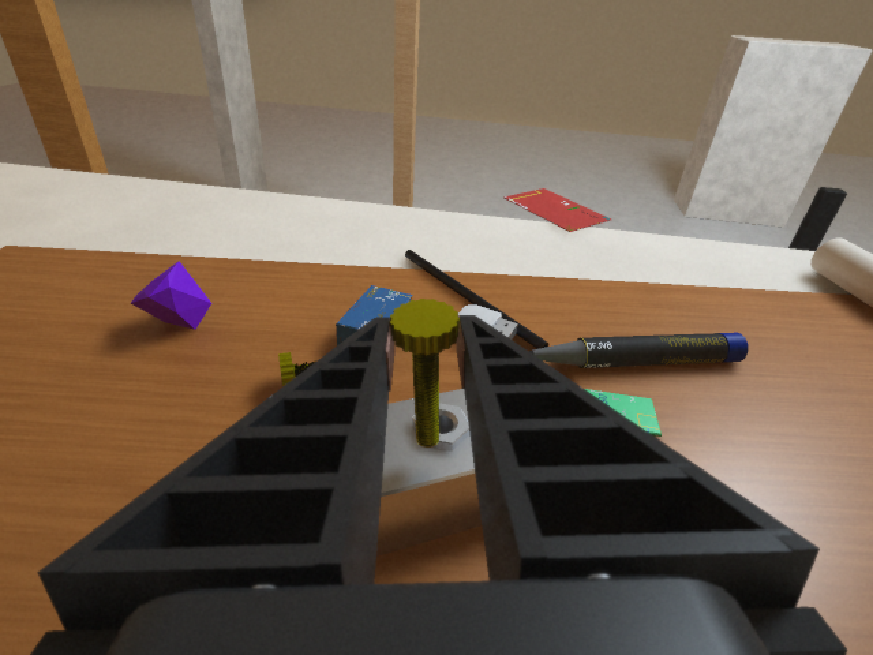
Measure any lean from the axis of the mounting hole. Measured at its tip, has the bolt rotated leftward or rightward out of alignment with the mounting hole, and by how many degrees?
Rightward, 4°

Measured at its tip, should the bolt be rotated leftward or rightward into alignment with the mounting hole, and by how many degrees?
Leftward, 4°

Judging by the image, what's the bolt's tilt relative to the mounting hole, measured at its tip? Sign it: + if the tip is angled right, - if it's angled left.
4°

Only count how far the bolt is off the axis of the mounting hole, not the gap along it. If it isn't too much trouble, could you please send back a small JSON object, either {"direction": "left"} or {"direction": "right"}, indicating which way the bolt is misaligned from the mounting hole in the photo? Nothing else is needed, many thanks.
{"direction": "left"}

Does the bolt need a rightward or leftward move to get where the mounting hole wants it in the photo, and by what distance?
Rightward, 4 mm

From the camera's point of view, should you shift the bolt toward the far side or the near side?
The far side

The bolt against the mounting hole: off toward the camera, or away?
toward the camera
